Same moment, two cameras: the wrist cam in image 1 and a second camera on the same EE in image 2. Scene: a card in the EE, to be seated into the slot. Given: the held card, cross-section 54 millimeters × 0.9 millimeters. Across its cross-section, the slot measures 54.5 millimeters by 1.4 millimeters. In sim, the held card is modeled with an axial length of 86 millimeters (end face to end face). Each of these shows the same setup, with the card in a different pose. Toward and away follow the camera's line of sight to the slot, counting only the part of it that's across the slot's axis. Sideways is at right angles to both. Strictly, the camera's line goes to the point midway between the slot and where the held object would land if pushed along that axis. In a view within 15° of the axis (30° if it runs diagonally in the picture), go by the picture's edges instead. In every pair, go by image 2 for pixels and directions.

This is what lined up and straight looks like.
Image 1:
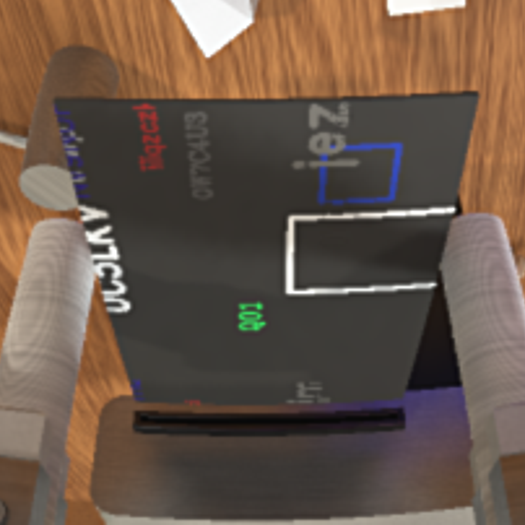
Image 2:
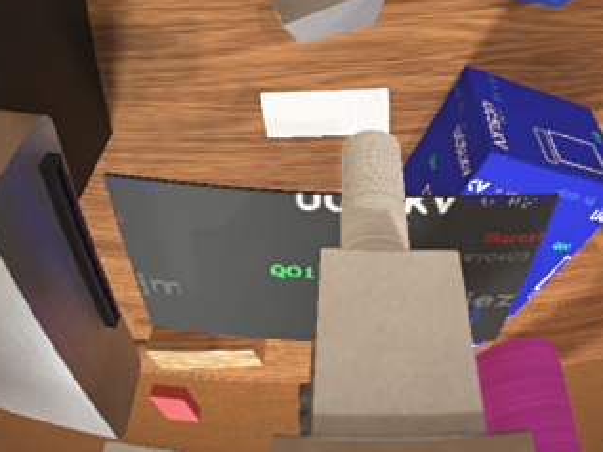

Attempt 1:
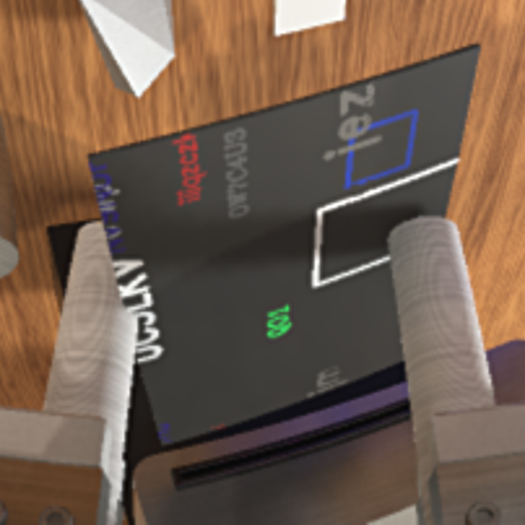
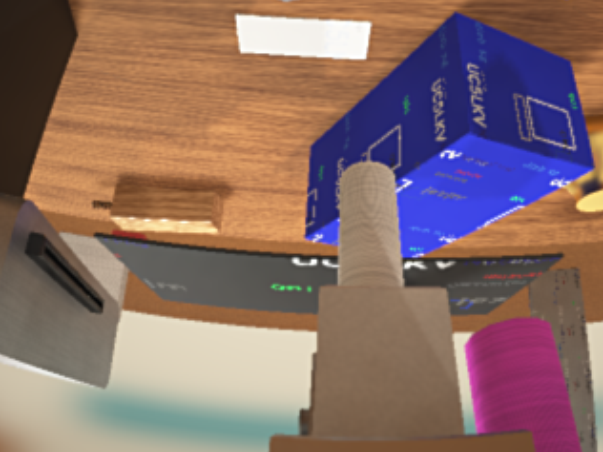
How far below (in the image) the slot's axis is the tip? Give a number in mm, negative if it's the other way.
-5
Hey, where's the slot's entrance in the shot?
(78, 282)
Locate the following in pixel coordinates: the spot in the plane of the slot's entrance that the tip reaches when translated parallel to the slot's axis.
(78, 261)

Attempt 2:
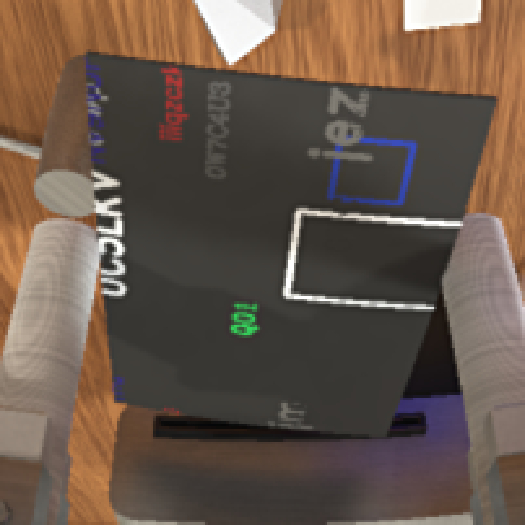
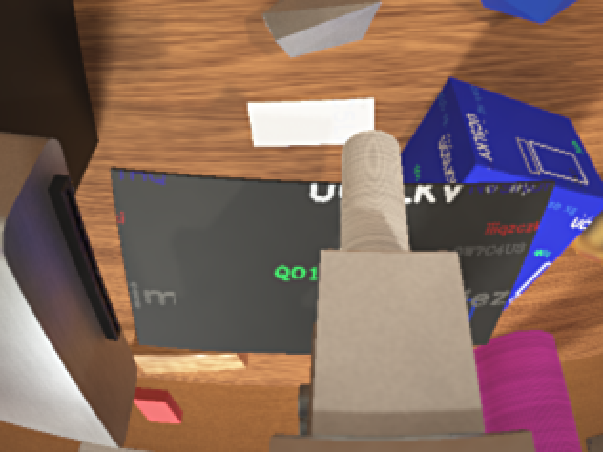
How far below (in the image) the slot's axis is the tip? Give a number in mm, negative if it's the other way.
-2
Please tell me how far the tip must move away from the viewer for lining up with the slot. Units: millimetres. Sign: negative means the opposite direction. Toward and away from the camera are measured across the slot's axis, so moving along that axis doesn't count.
9
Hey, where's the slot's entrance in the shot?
(95, 271)
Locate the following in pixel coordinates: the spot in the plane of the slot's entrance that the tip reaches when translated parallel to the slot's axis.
(82, 262)

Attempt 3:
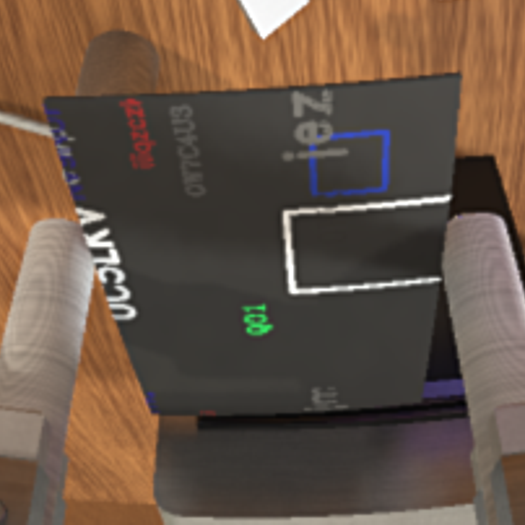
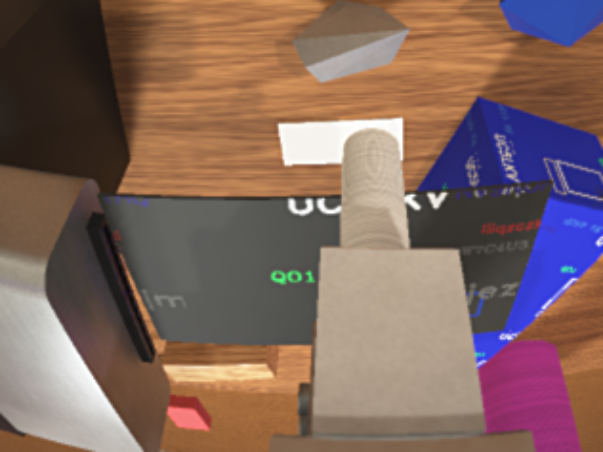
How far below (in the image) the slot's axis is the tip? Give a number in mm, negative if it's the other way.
-5
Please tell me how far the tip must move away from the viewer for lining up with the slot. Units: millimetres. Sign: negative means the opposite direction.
9
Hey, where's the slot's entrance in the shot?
(132, 300)
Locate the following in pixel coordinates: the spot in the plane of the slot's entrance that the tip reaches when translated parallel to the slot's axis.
(121, 276)
